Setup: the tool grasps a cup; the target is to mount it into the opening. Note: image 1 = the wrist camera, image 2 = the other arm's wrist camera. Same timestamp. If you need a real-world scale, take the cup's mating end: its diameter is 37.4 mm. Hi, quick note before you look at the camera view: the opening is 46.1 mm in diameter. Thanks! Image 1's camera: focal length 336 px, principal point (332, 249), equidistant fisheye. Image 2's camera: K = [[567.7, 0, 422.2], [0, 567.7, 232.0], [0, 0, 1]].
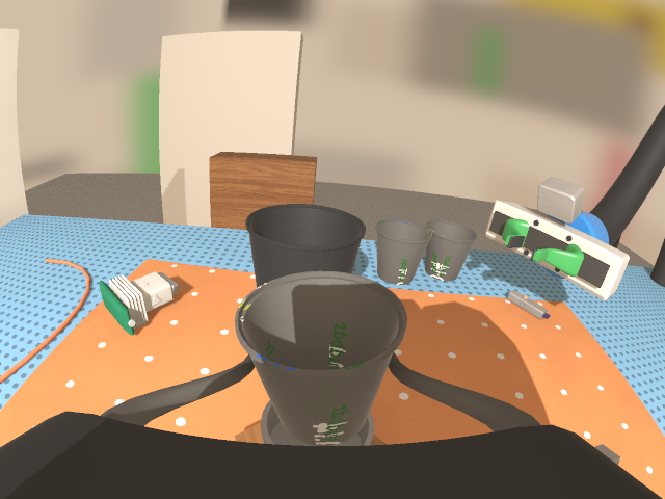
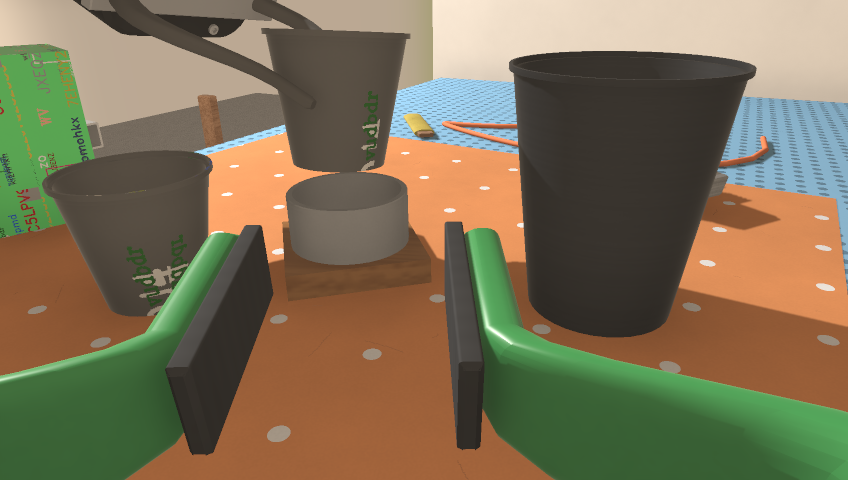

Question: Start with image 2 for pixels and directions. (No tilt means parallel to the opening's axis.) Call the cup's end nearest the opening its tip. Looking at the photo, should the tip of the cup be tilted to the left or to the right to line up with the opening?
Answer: To the right.
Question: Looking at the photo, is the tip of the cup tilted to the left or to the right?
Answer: To the left.
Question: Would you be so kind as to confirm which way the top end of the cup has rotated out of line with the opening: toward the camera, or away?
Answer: Away
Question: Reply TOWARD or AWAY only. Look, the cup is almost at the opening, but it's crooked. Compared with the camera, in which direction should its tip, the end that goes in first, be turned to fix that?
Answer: AWAY
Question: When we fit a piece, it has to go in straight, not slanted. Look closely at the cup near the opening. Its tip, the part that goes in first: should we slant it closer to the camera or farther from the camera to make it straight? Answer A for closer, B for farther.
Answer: B
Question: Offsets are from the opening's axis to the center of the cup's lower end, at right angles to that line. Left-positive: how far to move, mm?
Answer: -2.5 mm
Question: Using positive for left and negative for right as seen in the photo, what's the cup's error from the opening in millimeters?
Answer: +2.5 mm
